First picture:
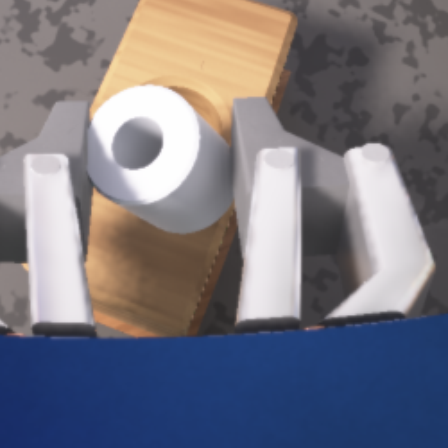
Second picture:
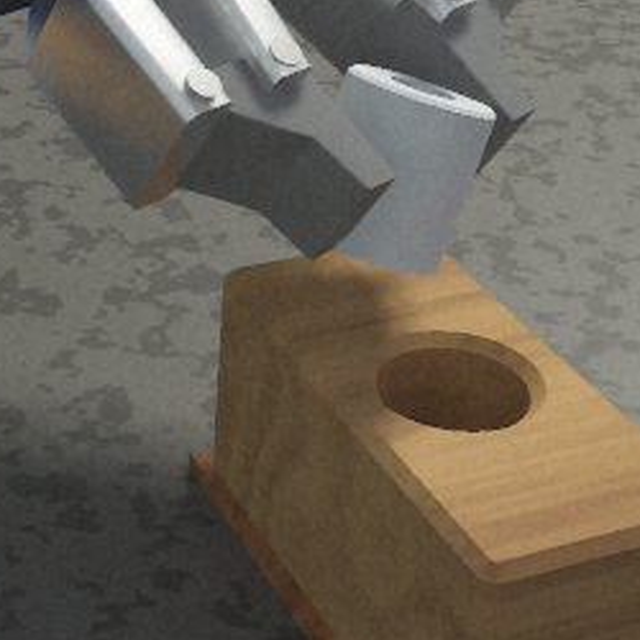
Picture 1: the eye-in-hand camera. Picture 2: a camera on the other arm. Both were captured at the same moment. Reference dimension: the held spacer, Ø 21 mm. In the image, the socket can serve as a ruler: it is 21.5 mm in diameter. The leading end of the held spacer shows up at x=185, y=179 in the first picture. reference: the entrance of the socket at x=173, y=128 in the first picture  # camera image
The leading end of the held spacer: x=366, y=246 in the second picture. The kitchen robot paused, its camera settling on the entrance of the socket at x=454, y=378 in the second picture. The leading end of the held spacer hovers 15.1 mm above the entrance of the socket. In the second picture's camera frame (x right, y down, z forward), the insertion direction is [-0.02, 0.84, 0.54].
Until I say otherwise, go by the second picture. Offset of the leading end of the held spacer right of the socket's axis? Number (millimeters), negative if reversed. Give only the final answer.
-14

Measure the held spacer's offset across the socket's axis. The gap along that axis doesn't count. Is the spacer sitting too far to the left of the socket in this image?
Yes

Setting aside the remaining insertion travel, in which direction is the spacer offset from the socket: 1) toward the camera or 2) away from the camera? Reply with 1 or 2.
2

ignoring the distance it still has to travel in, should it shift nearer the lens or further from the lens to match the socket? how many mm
nearer the lens, 7 mm

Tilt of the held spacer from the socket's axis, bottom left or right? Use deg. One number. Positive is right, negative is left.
-12

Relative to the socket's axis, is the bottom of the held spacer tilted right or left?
Left

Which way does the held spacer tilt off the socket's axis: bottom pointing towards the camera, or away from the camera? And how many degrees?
17° towards
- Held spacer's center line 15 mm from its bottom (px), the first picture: x=156, y=157
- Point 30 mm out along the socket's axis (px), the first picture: x=174, y=71
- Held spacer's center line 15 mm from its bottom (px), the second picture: x=403, y=144
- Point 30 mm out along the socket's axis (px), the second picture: x=483, y=186
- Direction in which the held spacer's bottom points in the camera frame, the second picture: [-0.29, 0.91, 0.30]
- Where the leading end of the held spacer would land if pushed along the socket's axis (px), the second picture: x=356, y=337
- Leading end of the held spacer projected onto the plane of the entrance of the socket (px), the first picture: x=184, y=199
